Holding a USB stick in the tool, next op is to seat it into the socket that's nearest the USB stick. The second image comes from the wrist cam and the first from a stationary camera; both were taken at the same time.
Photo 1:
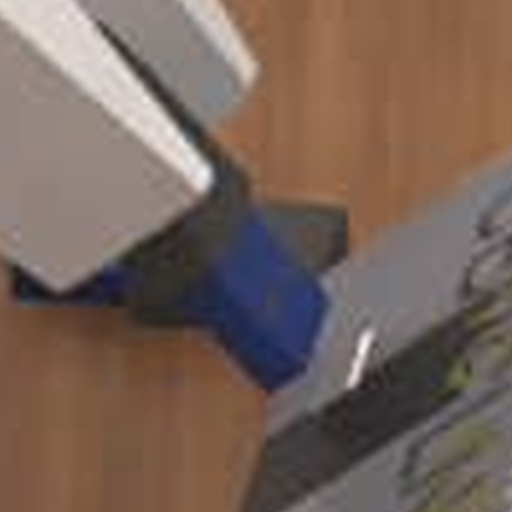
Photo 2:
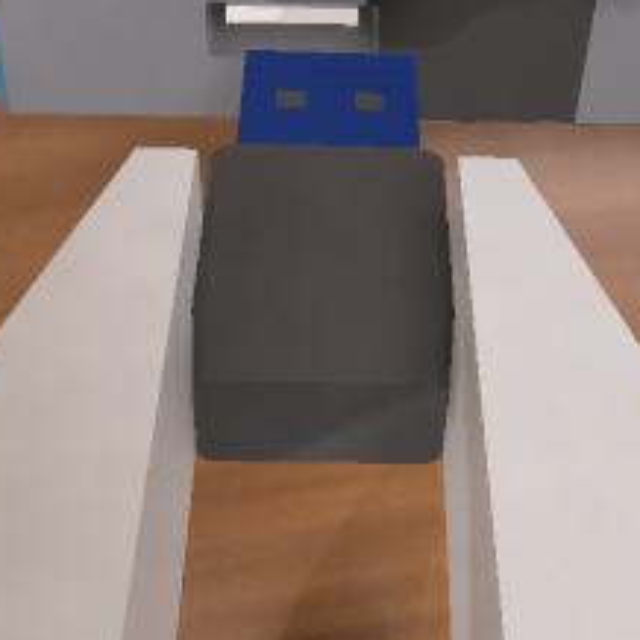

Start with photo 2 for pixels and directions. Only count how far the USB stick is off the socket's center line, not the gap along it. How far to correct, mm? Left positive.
2.8 mm
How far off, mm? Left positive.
-2.8 mm
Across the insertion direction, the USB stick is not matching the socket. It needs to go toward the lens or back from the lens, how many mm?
Toward the lens, 0.9 mm.
